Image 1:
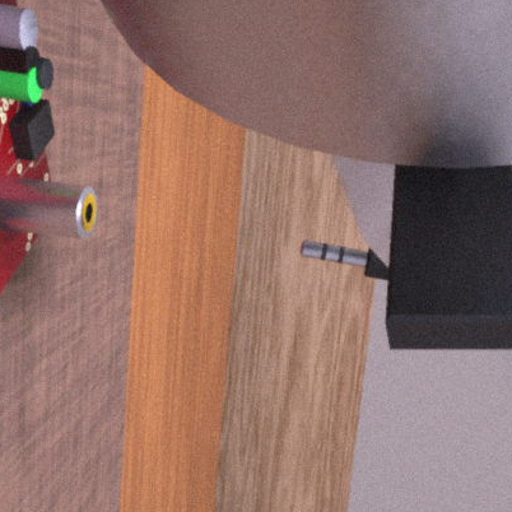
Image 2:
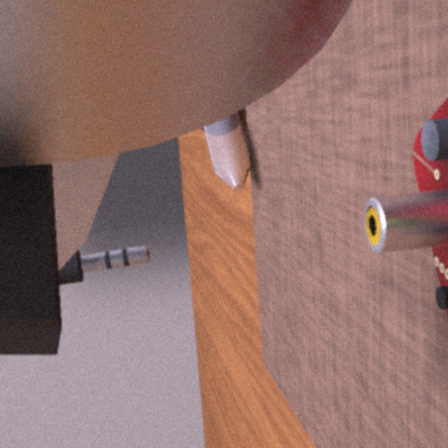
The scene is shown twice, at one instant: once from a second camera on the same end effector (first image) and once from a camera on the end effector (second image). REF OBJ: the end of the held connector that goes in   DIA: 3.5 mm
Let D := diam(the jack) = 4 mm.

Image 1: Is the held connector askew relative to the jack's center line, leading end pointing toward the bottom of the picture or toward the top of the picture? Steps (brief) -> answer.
Leading end at (300,247)
10 mm back along its center line: (349,256)
If it were straight, that would be at (349,253)
The difference has a component of 3.4 px toward the bottom of the picture
At about 4.81 px/mm, that's 3.4 / 4.81 = 0.7 mm
Its tail end leans asin(0.7 / 10) = 4° that way, so its leading end points toward the top of the picture
Final answer: up

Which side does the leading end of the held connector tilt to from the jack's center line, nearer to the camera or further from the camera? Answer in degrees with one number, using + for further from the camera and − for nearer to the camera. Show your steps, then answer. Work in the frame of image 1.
If it were straight, the held connector would be seen about 87° from end-on
It's seen about 92° from end-on
Its tail end leans 92 - 87 = 5° further from the camera, so its leading end points nearer to the camera
Final answer: -5

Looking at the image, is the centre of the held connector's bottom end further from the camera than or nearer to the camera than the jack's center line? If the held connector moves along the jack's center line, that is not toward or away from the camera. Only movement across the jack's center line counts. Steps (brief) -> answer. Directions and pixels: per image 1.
Image 1: leading end at (300,247), jack at (88,212)
Image 2: leading end at (149,253), jack at (372,225)
Let g be the gap along the axis, d the offset away from image 1's camera, and s the offset downward in image 1
s ≈ 2.0 mm
In image 1 it looks 39.0 mm out along the axis: 0.95 g + 0.31 d = 39.0
In image 2 it looks 0.6 mm across the axis (down is positive): 0.93 d - 0.37 s = 0.6
Solving: g = 40.6 mm, d = 1.4 mm
Final answer: further
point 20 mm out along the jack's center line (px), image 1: (196,225)
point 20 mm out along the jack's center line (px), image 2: (260,238)
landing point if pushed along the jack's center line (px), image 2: (368,229)
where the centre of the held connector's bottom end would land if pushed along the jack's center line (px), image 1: (90,223)
